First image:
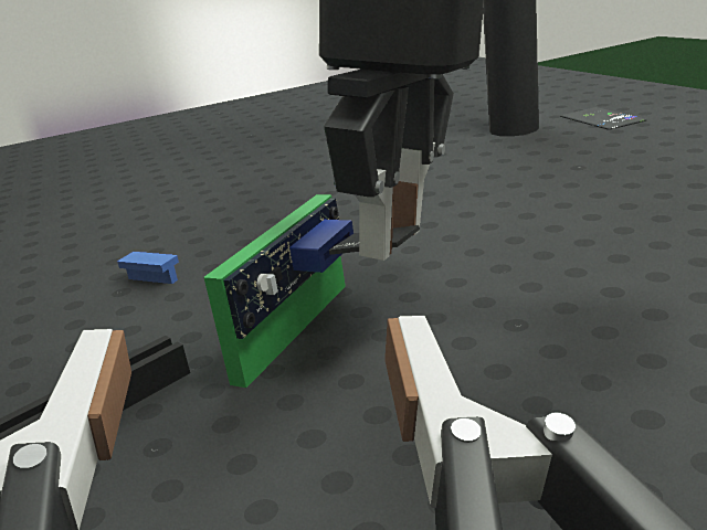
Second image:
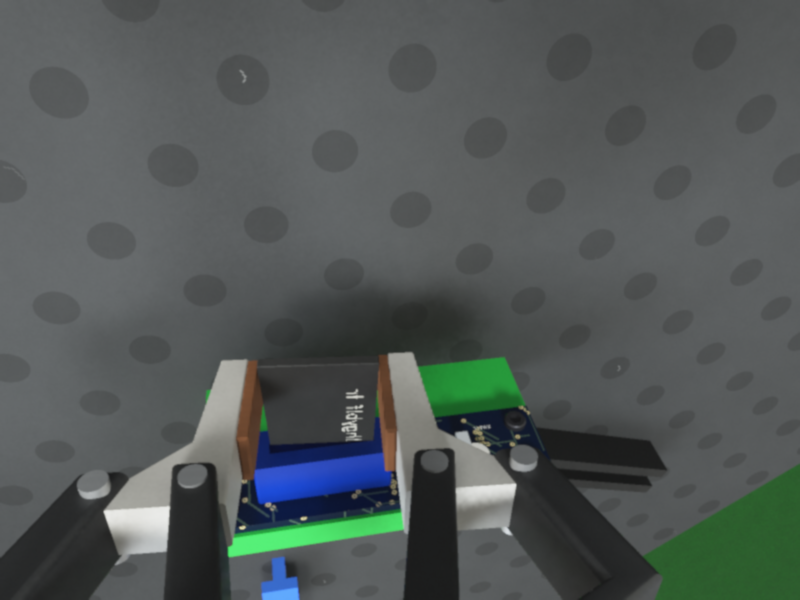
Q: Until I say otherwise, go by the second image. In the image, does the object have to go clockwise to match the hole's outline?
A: No.
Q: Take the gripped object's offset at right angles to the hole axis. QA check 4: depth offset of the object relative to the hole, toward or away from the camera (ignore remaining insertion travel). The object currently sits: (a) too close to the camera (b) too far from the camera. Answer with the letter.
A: a
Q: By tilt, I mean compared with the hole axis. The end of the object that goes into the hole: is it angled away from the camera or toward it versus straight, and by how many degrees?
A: Away from the camera, 10°
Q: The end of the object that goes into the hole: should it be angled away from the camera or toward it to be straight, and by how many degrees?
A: Toward the camera, 10°
